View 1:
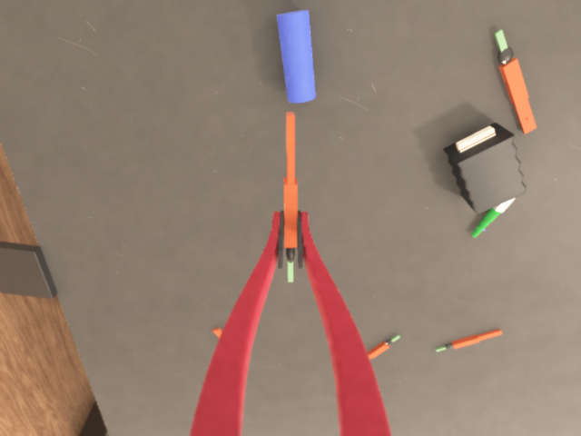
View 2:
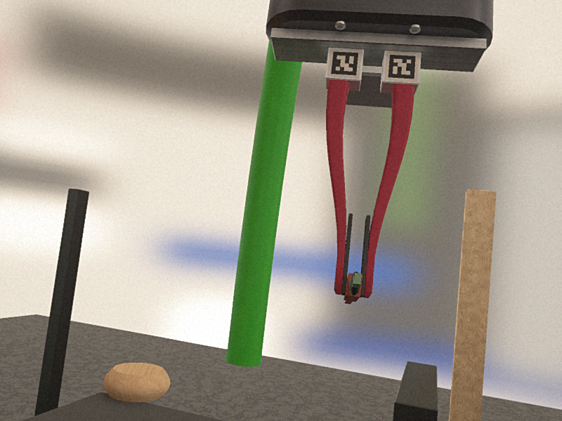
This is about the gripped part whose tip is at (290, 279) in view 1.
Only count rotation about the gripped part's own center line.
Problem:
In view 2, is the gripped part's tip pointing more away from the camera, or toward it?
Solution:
toward
